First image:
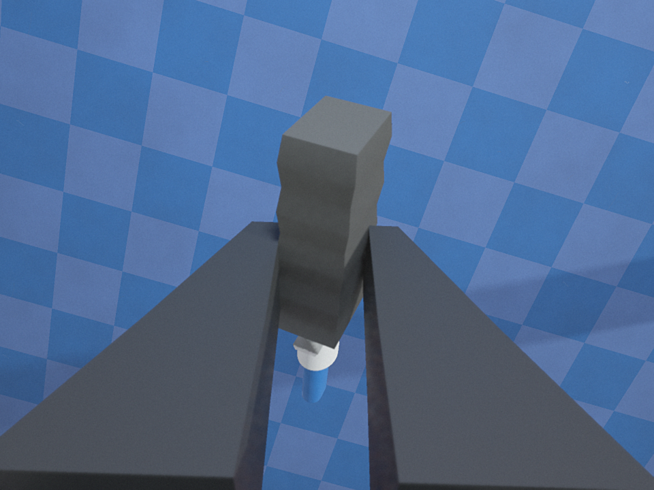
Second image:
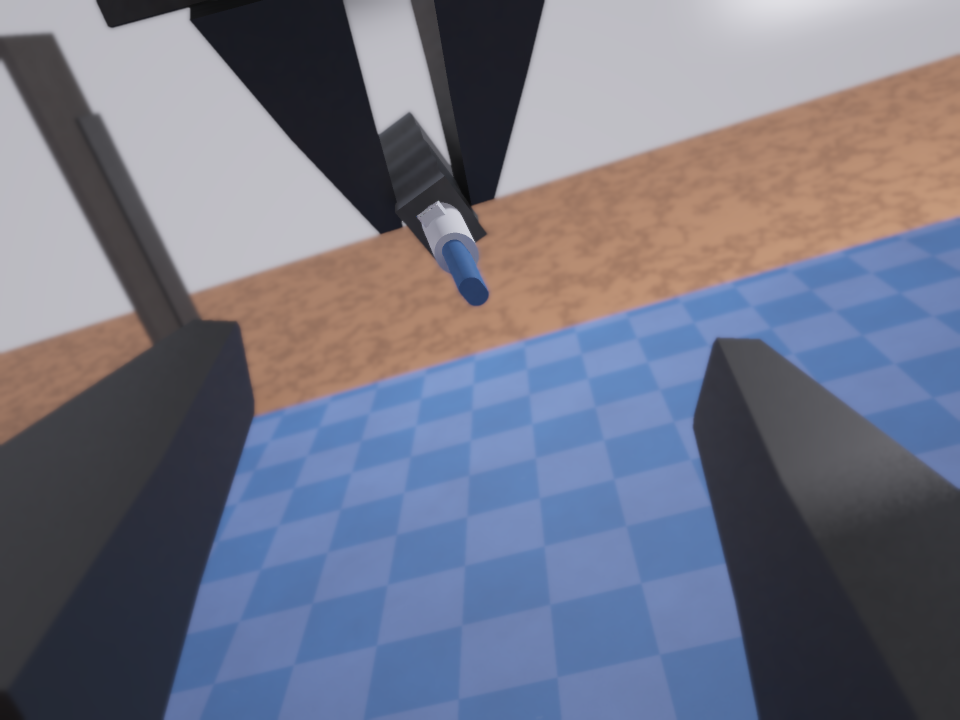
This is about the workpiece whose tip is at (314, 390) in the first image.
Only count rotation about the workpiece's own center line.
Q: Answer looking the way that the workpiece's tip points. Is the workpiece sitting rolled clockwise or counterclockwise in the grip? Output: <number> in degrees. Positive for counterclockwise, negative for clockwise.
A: -22
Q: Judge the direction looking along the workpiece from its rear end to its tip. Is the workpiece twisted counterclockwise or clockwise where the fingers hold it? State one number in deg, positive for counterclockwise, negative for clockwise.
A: -22
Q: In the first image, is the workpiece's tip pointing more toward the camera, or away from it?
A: Away
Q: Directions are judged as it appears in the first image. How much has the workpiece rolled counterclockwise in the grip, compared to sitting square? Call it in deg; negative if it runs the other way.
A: -22
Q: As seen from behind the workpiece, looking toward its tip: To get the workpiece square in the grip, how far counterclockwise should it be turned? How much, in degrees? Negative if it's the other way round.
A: 22
